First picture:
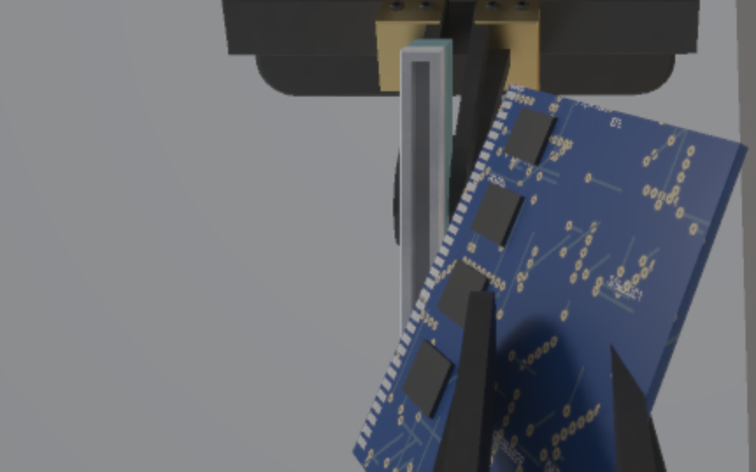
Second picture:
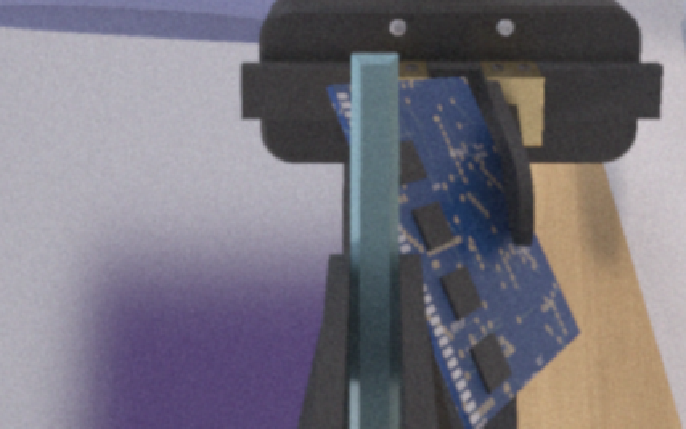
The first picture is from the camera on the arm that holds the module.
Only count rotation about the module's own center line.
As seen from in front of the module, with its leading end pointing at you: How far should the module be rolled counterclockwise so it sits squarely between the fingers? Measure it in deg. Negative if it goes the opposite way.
-26.2
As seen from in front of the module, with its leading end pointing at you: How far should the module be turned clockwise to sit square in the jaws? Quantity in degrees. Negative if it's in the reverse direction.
26.2
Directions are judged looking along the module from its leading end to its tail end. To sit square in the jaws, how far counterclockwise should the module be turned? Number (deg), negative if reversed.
-26.2
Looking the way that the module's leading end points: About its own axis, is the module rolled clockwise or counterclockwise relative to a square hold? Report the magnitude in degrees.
Clockwise, 26.2°
